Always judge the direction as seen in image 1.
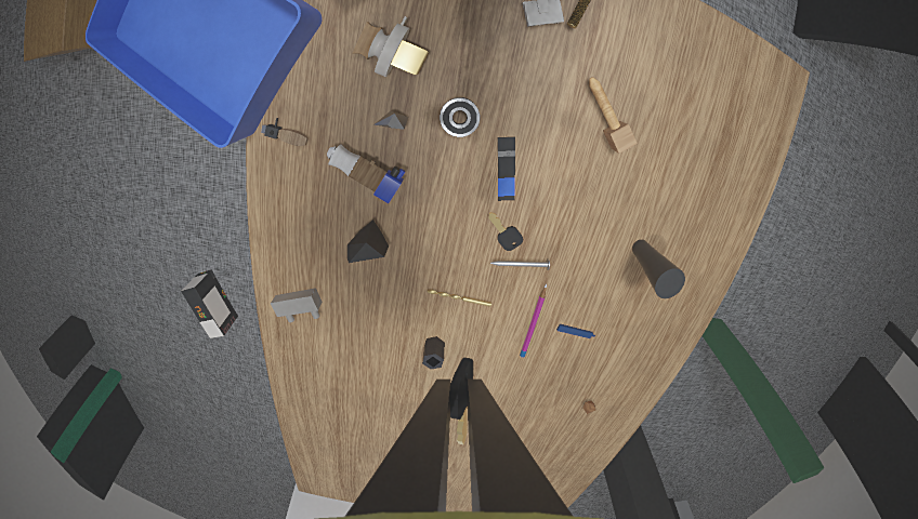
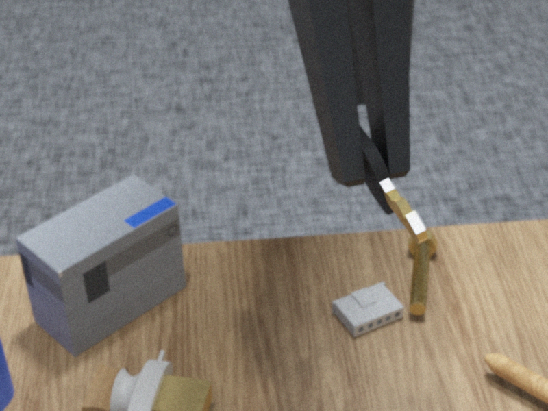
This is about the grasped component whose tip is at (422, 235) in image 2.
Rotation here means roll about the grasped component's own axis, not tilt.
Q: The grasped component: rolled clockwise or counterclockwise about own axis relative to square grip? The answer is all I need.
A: Clockwise

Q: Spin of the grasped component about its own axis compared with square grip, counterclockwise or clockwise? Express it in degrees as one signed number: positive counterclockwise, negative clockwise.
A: -17.3

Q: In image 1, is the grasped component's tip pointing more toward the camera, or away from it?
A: Away
